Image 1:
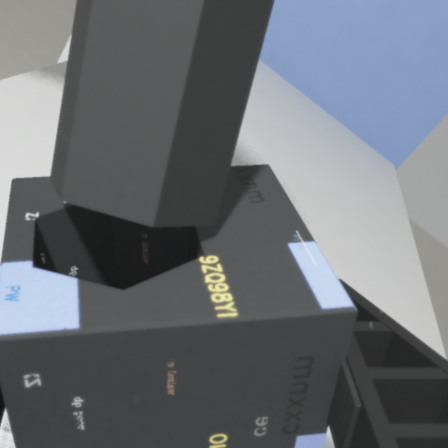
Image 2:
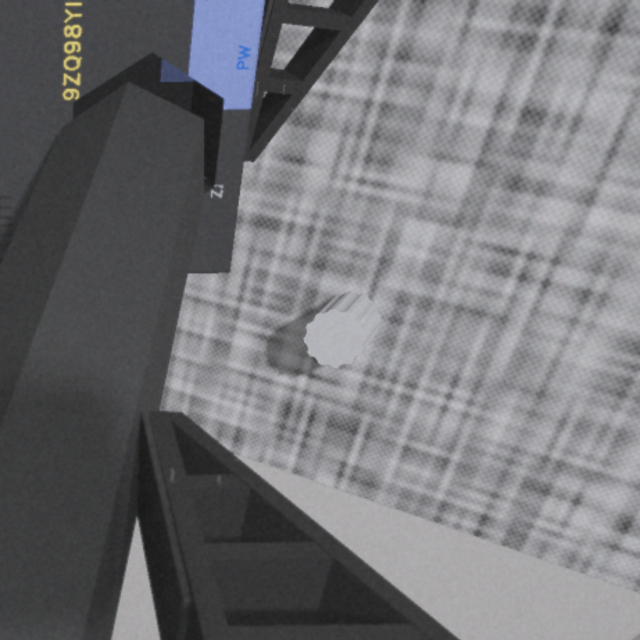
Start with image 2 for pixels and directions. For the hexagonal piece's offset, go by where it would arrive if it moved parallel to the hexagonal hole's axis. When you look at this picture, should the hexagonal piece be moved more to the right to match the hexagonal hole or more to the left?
right

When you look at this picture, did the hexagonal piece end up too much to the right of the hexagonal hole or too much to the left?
left

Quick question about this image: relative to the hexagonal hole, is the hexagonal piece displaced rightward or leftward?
It's displaced leftward.

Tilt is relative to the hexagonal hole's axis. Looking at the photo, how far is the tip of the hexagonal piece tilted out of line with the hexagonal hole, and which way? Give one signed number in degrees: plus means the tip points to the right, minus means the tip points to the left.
15°

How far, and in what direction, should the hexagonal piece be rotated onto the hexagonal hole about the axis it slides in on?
7 degrees clockwise

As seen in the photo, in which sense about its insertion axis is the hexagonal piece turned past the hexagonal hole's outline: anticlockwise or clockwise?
anticlockwise

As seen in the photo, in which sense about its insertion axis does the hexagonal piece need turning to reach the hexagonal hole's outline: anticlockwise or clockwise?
clockwise

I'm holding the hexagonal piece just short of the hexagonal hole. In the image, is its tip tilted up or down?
Up

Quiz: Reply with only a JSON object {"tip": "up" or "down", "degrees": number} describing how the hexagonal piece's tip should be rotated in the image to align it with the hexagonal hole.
{"tip": "down", "degrees": 15}

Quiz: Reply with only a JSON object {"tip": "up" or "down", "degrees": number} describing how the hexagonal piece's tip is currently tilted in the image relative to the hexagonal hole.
{"tip": "up", "degrees": 15}

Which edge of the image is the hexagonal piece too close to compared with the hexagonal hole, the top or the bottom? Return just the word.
bottom

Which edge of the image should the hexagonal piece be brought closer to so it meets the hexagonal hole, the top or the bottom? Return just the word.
top

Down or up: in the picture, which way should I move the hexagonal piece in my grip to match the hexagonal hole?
up
